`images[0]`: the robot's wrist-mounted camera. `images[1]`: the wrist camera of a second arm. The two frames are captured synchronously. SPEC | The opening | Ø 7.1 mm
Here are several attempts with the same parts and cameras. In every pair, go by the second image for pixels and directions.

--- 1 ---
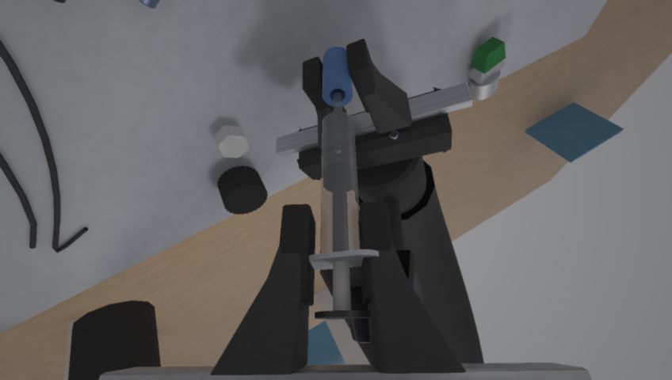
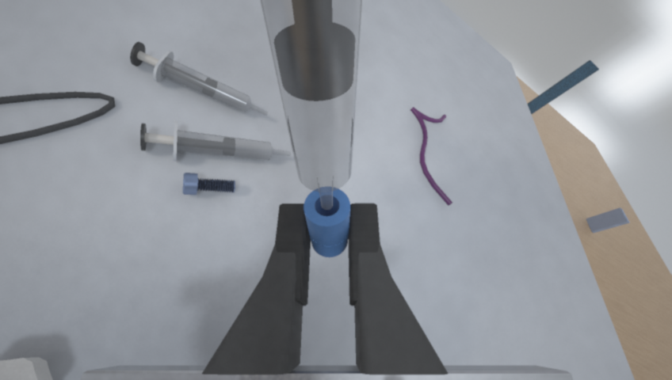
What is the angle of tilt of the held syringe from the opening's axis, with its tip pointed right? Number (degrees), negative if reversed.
0
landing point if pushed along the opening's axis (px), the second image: (327, 205)

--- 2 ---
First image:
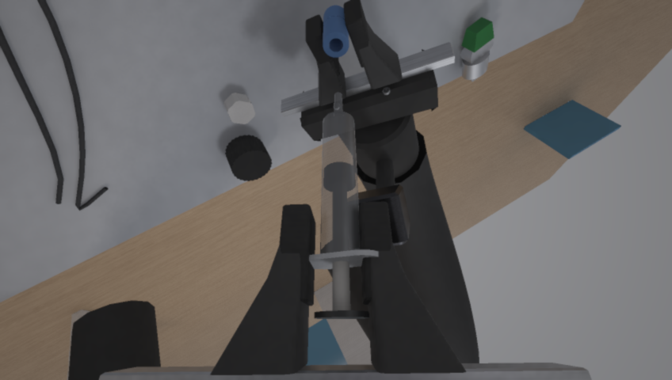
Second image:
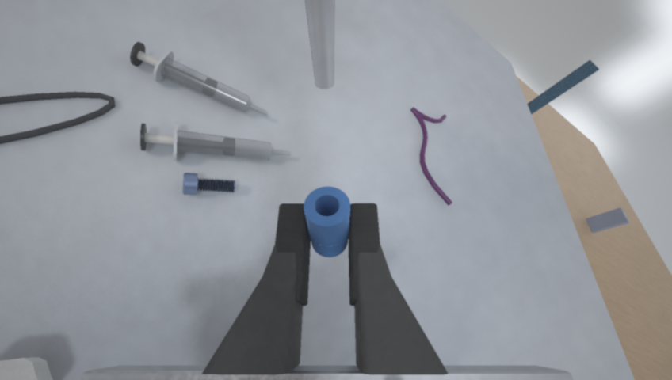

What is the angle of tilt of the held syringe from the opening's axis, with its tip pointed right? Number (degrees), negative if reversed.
0
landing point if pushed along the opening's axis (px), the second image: (330, 201)

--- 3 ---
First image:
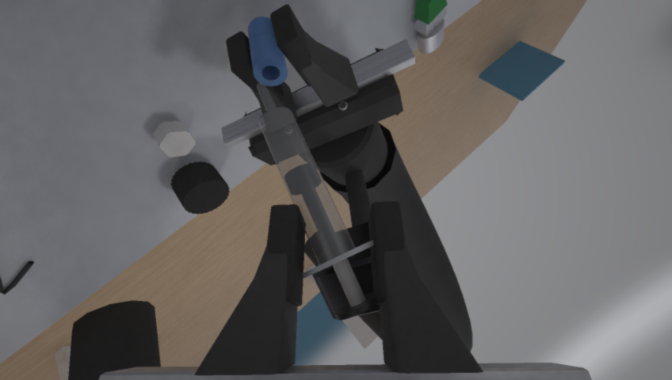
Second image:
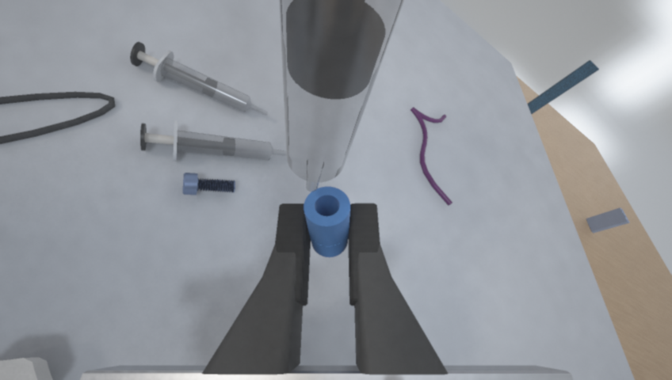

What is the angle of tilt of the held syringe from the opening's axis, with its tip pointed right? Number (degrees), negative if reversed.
-8
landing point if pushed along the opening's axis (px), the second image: (313, 198)

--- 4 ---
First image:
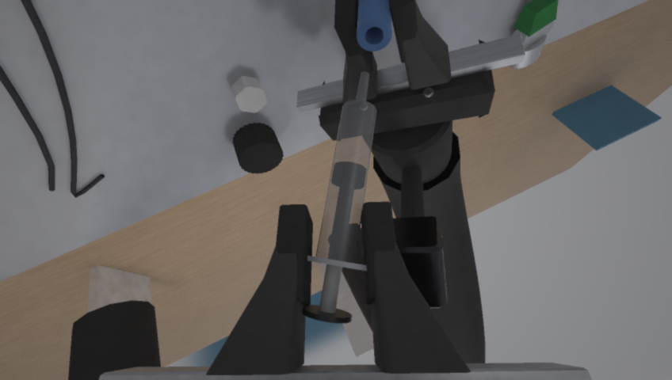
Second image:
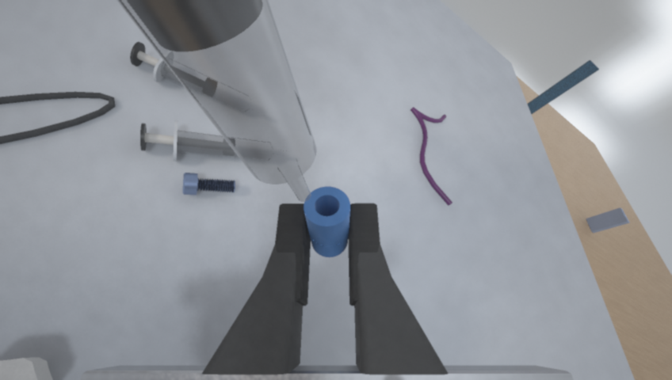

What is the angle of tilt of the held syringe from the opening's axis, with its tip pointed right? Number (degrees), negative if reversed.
+9
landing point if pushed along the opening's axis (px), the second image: (309, 221)
